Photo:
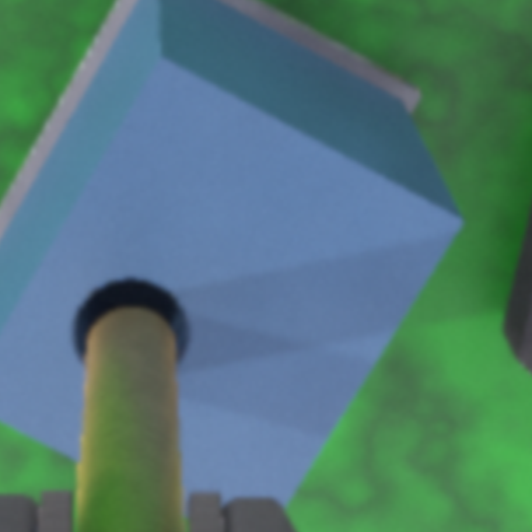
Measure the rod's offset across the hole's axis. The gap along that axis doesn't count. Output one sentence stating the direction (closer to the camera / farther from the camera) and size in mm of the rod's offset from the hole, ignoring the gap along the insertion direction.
The rod is 0.9 mm farther from the camera.
